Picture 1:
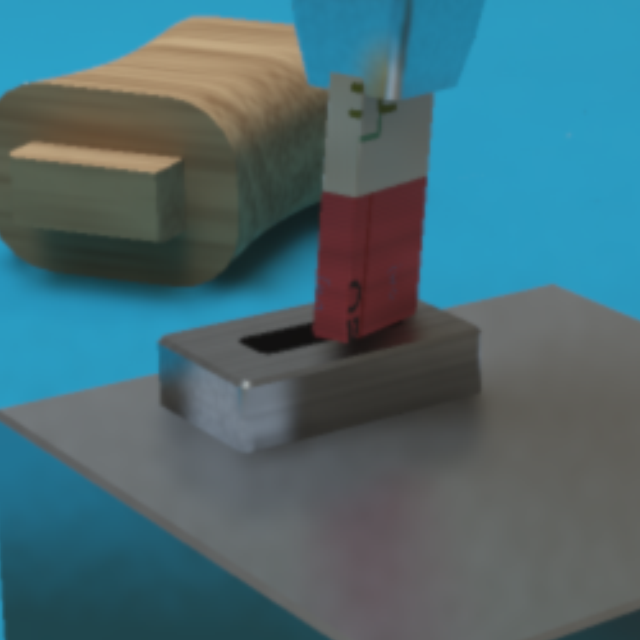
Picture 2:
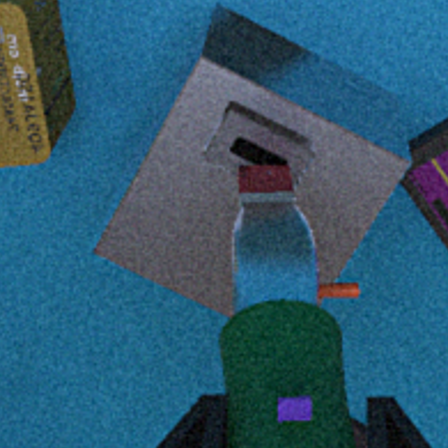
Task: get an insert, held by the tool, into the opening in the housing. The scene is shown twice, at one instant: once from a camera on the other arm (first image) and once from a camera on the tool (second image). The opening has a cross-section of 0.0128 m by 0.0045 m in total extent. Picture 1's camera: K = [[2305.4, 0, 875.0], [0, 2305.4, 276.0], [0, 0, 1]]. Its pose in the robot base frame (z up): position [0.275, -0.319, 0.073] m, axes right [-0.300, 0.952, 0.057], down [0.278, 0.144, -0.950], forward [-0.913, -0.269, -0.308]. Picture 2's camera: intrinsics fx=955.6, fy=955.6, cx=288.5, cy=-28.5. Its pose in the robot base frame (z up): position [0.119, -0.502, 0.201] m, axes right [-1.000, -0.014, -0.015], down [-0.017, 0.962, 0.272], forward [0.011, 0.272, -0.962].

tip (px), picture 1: [365, 324]
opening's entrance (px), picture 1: [322, 331]
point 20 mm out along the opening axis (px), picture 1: [317, 78]
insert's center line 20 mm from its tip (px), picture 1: [384, 69]
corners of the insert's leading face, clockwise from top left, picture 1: [313, 335], [384, 307], [415, 314], [346, 342]
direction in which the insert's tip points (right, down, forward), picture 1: [-0.12, 0.96, 0.23]
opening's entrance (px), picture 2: [258, 156]
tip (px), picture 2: [263, 170]
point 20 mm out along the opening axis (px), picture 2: [254, 202]
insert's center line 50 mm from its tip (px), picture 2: [279, 322]
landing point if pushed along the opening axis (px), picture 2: [264, 169]
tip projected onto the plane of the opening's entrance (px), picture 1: [365, 332]
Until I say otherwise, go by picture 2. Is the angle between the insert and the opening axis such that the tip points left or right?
left
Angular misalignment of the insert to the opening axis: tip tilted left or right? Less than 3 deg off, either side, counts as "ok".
left
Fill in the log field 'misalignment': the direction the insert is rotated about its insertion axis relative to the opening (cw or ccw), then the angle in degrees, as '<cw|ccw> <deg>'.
ccw 27
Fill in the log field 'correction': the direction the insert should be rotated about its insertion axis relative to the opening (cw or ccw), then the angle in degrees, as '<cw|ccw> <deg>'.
cw 27
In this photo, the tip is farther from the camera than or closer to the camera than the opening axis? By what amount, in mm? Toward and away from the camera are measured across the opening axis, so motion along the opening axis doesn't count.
farther, 3.1 mm
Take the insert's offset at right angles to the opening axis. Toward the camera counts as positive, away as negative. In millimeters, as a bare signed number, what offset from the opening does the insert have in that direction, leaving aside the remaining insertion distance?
-3.1
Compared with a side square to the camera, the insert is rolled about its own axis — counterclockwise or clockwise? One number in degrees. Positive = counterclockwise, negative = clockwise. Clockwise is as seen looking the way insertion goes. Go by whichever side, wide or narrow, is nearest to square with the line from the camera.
-6
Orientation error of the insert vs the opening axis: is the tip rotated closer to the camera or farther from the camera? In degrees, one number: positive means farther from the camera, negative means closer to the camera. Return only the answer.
-2
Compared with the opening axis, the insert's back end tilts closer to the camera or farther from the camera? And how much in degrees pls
farther, 2 deg
